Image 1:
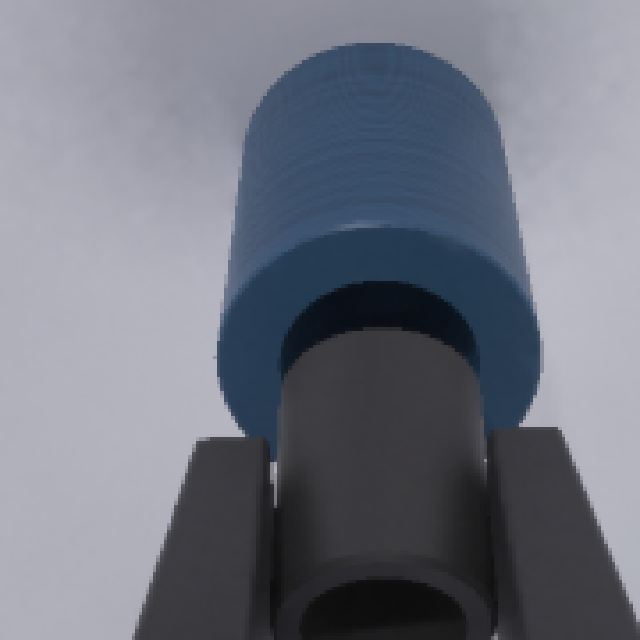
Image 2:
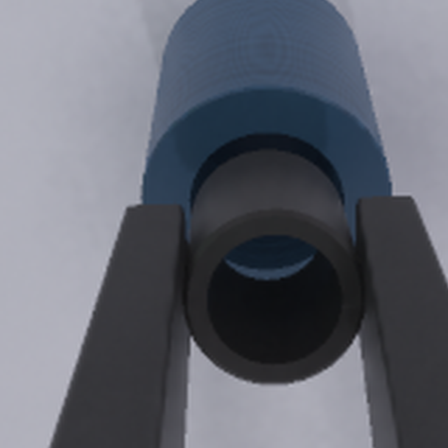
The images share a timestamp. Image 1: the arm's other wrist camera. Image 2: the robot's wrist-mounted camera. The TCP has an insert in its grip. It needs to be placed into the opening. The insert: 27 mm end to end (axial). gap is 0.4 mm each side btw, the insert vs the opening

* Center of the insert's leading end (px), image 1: (380, 399)
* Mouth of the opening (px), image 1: (379, 366)
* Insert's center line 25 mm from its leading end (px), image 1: (383, 607)
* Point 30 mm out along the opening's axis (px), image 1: (385, 559)
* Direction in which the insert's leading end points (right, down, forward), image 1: [0.00, -0.66, 0.75]
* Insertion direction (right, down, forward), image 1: [-0.01, -0.49, 0.87]
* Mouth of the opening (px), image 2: (266, 202)
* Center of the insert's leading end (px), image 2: (267, 225)
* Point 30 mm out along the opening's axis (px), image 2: (272, 329)
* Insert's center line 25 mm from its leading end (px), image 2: (274, 293)
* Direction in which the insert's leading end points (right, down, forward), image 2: [-0.03, -0.15, 0.99]
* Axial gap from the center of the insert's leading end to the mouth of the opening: 6.1 mm
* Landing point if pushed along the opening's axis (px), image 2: (266, 203)
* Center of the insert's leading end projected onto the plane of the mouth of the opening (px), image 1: (379, 365)
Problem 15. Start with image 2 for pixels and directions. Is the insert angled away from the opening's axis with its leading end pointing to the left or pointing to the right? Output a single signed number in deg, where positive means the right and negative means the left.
-0.9
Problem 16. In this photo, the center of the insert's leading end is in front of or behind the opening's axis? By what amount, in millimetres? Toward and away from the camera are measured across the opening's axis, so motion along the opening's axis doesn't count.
0.0 mm
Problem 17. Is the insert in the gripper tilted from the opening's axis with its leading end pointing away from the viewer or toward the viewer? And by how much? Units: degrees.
Away, 11.8°
